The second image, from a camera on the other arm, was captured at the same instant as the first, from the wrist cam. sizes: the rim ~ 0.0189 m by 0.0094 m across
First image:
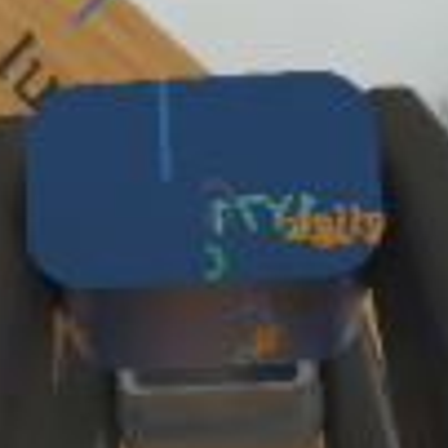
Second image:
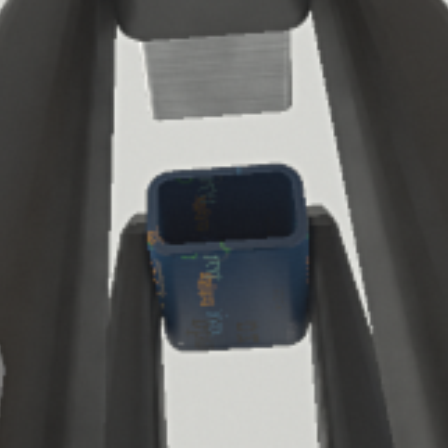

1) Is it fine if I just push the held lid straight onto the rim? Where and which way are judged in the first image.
Yes. It's lined up and straight, so push it straight on.
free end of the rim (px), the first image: (214,343)
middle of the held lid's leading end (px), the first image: (212,281)
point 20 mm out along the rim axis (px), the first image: (210,297)
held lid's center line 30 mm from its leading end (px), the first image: (201,179)
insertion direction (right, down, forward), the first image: [0.07, 0.33, 0.94]
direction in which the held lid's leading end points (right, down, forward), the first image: [0.08, 0.32, 0.94]
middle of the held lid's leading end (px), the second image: (225,207)
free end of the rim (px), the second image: (218,87)
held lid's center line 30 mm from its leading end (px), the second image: (234,305)
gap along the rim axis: 29 mm
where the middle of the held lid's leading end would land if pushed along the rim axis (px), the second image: (216,91)
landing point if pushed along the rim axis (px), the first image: (218,349)

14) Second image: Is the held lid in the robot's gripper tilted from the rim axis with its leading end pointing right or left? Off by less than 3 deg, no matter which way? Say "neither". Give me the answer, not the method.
neither
